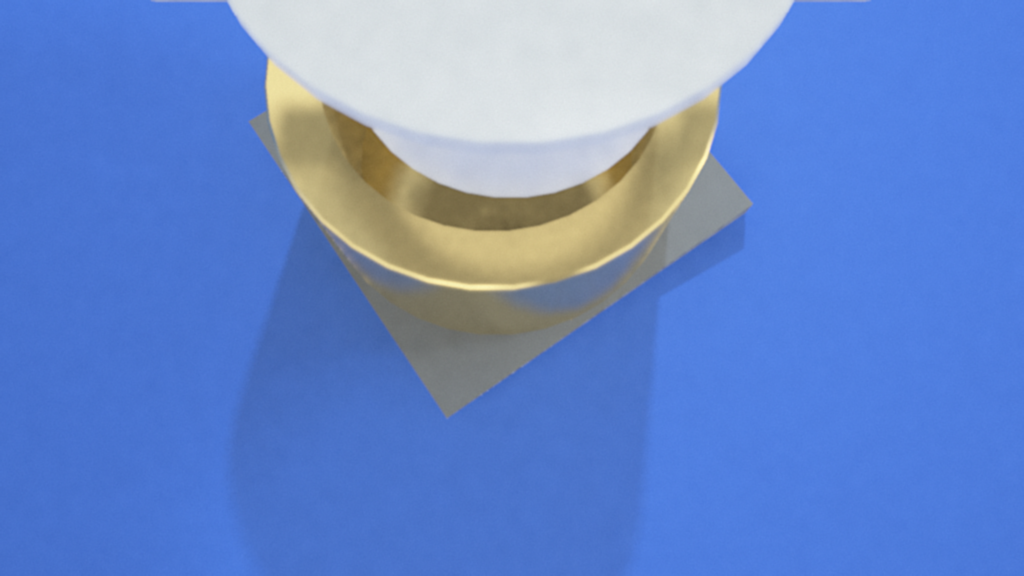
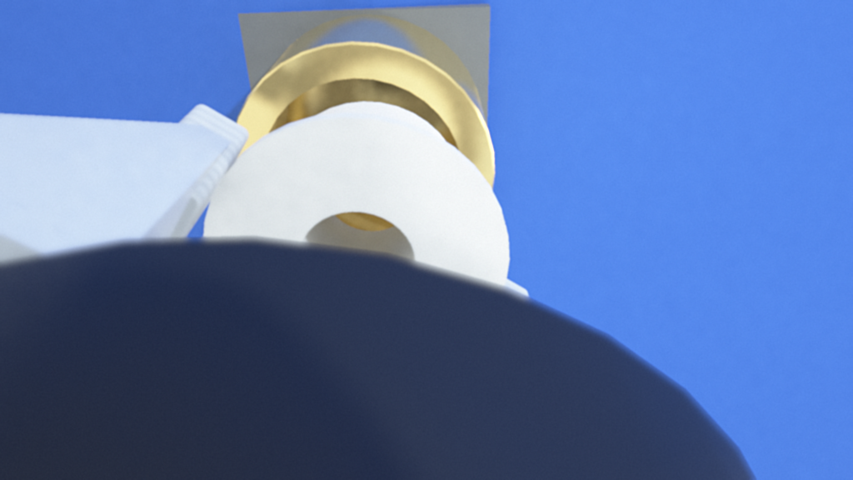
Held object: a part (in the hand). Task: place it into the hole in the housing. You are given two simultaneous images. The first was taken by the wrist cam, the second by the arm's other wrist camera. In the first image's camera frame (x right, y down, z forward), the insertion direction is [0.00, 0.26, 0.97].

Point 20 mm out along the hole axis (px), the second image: [353, 222]
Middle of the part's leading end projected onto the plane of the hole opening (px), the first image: [510, 65]
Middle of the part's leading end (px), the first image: [510, 46]
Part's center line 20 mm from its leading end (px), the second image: [361, 239]
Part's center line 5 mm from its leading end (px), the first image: [510, 20]
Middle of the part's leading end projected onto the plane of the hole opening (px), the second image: [371, 181]
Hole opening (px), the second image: [362, 177]
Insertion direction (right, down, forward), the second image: [0.00, -0.50, 0.87]
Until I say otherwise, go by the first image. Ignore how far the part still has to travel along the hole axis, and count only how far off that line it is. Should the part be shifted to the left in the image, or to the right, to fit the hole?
It should be shifted to the left.
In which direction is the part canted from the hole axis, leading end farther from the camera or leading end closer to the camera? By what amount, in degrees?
0 degrees
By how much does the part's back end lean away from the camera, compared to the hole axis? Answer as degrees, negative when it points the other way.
0
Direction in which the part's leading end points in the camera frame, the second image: [0.00, -0.50, 0.87]
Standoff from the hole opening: 4 mm
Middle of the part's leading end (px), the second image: [370, 190]
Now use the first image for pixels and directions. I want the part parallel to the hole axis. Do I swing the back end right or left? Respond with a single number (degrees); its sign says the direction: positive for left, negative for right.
0
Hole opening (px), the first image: [493, 67]
